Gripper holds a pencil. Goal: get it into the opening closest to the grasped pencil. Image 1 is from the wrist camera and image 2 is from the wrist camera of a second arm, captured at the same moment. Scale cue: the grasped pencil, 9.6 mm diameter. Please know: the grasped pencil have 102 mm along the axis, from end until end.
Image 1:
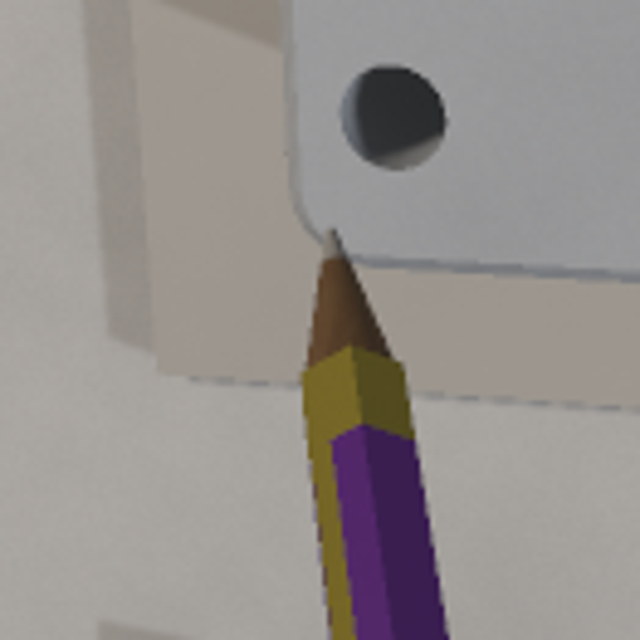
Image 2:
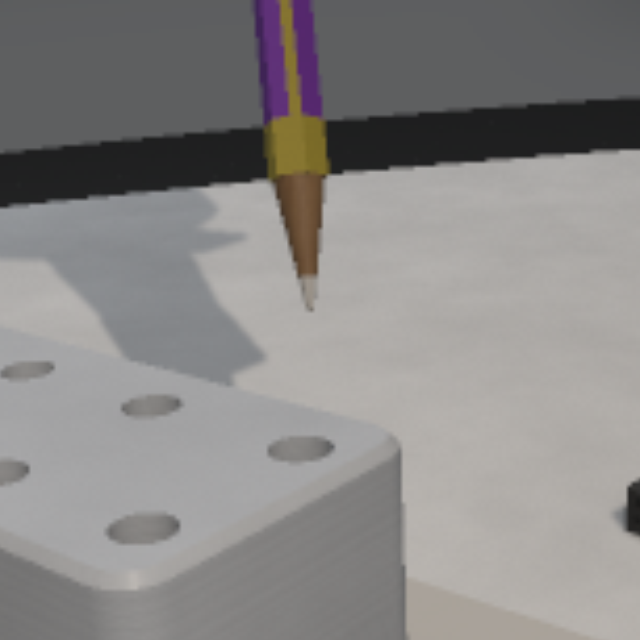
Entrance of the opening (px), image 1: [392, 118]
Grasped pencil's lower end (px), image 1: [330, 232]
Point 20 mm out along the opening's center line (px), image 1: [336, 181]
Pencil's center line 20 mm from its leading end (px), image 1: [352, 382]
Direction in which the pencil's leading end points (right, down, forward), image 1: [-0.12, -0.65, 0.75]
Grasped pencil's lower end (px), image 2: [310, 310]
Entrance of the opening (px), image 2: [300, 448]
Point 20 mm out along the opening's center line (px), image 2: [292, 328]
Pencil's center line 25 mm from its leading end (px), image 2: [296, 154]
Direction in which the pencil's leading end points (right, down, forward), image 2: [0.08, 0.99, -0.14]
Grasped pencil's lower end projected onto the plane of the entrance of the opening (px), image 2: [318, 440]
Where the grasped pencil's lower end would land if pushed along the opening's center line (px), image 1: [392, 160]

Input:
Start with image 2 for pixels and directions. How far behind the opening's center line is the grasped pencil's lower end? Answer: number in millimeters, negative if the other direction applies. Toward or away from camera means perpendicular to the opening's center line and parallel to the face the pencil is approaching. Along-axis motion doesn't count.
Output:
3

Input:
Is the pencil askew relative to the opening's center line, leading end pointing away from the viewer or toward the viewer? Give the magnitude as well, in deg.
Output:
28 degrees toward

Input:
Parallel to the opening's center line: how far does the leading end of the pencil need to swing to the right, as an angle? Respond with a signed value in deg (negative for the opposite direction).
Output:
-1

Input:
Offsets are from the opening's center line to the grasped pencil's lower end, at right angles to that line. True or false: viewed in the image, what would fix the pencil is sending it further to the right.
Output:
False
